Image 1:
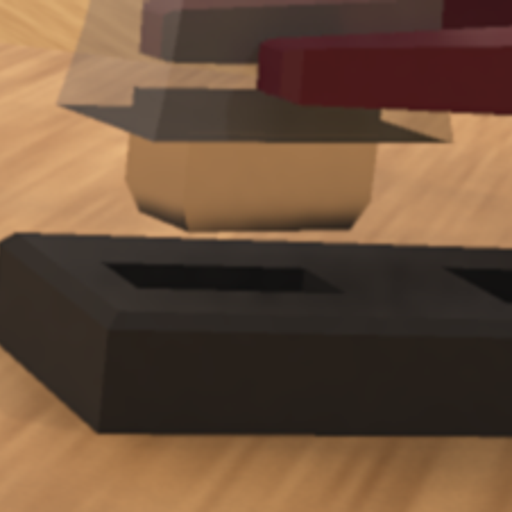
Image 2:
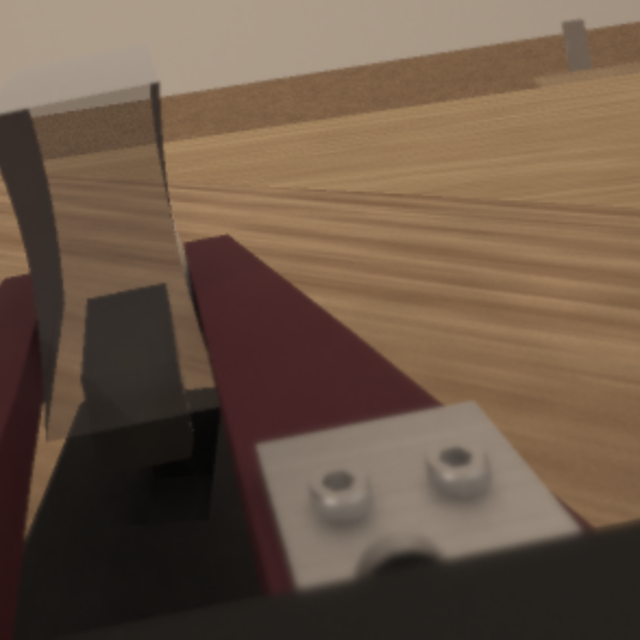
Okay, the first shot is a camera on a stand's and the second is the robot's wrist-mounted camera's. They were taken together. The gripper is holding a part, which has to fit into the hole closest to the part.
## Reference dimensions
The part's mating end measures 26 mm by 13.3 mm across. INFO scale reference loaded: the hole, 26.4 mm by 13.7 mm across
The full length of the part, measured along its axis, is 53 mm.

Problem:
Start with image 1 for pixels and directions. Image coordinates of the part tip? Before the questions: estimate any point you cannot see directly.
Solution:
[244, 221]
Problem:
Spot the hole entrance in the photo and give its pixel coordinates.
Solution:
[223, 278]
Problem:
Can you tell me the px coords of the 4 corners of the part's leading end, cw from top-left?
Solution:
[138, 212], [297, 210], [350, 230], [188, 233]
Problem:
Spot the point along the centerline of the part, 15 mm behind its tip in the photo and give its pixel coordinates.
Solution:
[258, 94]
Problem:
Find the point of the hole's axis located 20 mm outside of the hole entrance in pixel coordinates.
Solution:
[241, 110]
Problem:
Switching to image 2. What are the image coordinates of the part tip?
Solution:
[146, 419]
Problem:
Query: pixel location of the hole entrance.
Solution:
[171, 460]
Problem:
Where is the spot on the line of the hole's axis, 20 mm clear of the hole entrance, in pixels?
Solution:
[145, 332]
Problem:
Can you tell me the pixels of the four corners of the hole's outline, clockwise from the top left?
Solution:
[141, 413], [221, 406], [208, 520], [110, 526]
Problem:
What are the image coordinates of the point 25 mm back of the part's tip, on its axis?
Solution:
[113, 258]
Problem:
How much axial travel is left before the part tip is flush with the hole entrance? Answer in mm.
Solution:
7.3 mm
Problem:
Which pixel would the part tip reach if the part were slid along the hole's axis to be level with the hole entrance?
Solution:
[156, 466]
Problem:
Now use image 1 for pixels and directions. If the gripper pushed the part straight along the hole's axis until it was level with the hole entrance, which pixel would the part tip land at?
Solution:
[238, 282]
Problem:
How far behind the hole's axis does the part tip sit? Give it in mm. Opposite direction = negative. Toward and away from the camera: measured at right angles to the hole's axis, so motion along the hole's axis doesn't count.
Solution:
-1.6
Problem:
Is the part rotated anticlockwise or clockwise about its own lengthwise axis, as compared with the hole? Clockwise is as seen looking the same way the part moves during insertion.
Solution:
Anticlockwise
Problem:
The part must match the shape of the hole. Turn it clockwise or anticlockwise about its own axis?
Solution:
Clockwise
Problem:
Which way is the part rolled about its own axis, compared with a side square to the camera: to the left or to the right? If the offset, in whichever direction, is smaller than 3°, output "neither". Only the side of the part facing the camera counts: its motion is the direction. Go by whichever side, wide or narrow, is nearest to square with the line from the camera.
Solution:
Right
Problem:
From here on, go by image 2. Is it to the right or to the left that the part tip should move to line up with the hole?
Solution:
Right
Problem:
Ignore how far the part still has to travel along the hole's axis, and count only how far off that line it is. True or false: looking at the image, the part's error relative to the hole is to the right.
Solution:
False
